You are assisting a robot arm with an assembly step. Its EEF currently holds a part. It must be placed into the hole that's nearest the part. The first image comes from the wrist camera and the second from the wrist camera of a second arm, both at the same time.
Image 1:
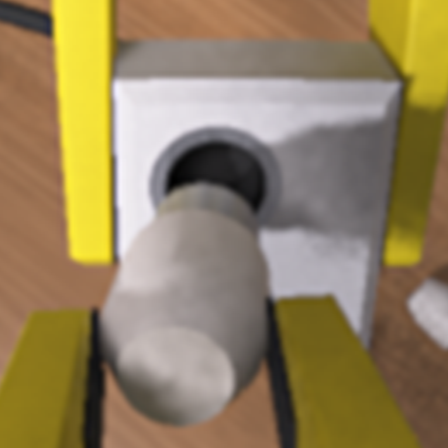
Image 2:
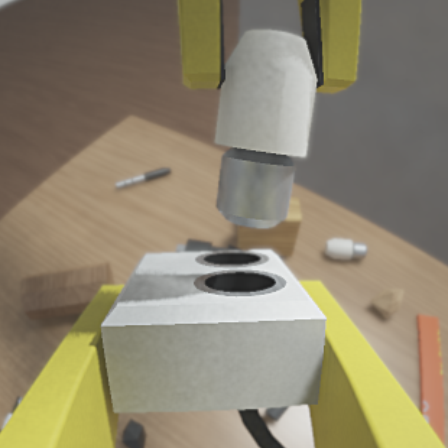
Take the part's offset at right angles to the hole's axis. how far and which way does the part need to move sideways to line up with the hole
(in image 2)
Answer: 2.0 mm left

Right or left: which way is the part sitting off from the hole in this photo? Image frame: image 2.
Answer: right

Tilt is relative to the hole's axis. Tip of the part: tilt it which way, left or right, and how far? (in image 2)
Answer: 8° to the right

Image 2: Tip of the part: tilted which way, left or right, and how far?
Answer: 8° to the left

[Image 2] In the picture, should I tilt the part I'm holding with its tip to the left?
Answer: No

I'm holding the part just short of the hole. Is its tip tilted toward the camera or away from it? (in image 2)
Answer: Away from the camera.

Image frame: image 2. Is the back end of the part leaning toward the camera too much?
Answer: Yes
